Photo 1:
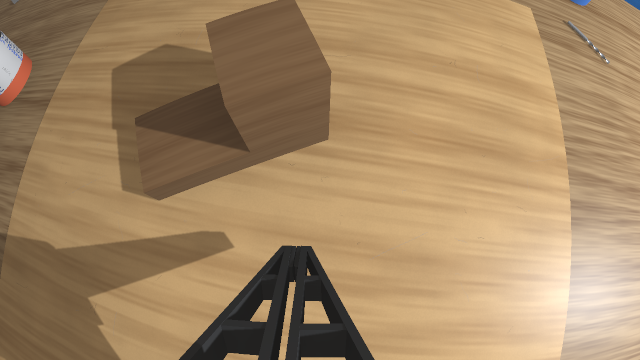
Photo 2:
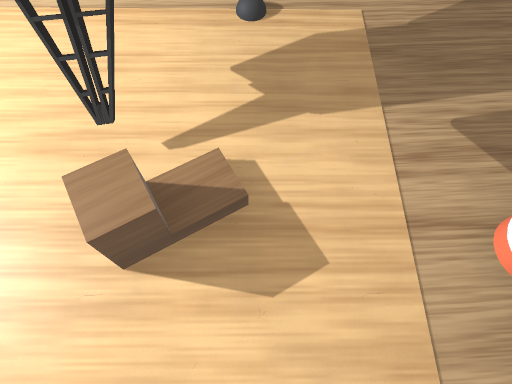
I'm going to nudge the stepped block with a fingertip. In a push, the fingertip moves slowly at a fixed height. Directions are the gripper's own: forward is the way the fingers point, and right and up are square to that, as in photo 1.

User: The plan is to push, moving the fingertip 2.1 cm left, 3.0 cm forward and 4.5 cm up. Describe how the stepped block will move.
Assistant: It slides along with almost no turn.

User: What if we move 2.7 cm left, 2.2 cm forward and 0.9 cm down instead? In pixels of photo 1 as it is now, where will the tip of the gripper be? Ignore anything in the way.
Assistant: (244, 245)

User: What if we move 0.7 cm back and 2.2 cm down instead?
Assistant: (297, 308)
